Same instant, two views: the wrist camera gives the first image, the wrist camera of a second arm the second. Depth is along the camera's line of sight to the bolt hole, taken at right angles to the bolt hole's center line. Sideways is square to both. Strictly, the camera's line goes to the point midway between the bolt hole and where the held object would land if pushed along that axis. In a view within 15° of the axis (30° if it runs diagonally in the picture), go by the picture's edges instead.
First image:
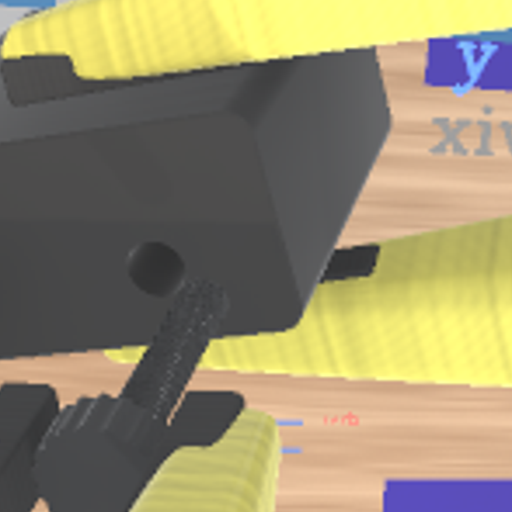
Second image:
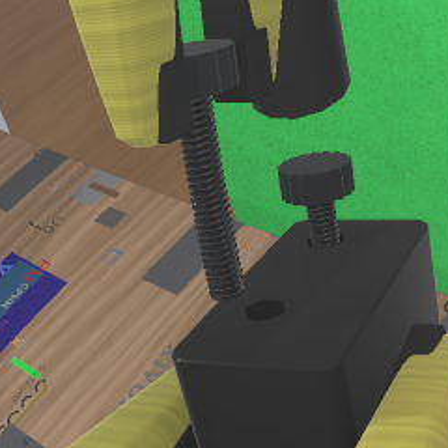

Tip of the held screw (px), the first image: (205,299)
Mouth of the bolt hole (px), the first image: (156,269)
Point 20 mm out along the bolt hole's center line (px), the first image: (90,372)
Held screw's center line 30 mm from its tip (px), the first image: (105,476)
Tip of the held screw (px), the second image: (228,294)
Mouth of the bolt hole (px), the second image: (265,309)
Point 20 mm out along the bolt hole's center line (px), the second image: (239,170)
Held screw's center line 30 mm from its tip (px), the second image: (188,62)
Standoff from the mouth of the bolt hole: 5.8 mm
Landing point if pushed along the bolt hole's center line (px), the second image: (237,333)
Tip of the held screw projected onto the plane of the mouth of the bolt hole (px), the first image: (221,271)
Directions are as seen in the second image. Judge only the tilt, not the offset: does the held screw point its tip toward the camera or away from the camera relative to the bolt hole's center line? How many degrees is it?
0°
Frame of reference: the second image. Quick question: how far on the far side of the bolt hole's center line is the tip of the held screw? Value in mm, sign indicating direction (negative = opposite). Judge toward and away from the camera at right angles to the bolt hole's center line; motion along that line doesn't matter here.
-5.4
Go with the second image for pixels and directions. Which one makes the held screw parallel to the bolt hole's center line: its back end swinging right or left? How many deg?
0°
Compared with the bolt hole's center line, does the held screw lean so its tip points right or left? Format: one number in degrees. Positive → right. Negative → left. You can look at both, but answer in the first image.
0
